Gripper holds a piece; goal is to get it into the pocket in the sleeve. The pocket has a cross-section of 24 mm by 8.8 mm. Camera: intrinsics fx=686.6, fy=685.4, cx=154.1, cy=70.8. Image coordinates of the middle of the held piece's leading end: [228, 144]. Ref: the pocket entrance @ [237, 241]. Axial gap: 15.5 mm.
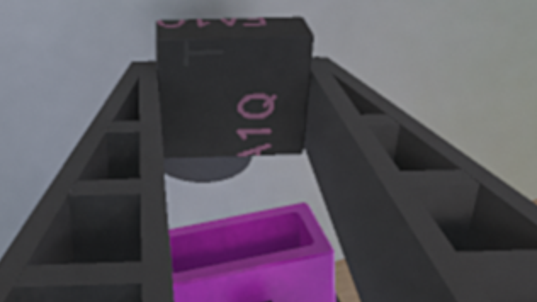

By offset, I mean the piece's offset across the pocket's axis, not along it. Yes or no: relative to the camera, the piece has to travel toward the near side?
Yes

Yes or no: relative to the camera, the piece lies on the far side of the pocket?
Yes

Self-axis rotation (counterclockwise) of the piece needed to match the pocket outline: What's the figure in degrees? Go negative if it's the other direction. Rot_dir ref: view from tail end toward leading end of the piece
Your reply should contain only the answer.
+7

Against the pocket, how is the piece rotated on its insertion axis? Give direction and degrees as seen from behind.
Clockwise 7°

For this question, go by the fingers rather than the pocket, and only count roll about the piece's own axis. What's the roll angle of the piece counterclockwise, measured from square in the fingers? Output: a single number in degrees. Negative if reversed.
0

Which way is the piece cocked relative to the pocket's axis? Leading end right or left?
Left

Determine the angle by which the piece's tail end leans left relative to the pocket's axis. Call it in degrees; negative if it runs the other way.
-7

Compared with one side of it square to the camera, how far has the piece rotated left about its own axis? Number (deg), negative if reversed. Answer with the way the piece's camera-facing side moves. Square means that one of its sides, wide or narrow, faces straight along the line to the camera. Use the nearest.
-8
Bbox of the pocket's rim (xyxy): [162, 210, 316, 274]
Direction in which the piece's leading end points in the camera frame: [0.02, 0.90, 0.44]
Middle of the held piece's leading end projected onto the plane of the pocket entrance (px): [235, 218]
